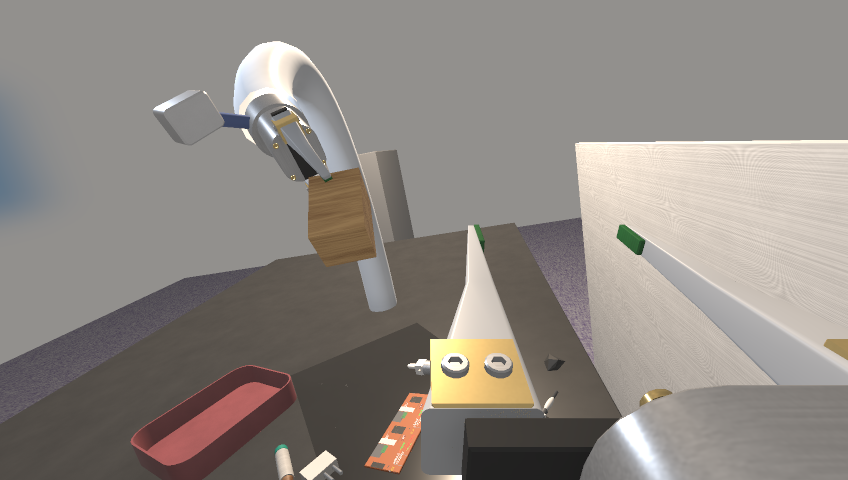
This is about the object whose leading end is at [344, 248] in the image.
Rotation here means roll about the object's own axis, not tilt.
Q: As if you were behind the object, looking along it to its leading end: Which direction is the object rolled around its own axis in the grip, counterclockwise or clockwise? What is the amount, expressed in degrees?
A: 5° counterclockwise
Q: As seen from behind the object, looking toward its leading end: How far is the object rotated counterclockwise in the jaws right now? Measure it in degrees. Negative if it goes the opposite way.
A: 5
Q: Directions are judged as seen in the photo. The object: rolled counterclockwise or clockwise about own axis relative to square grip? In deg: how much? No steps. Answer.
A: 5° clockwise
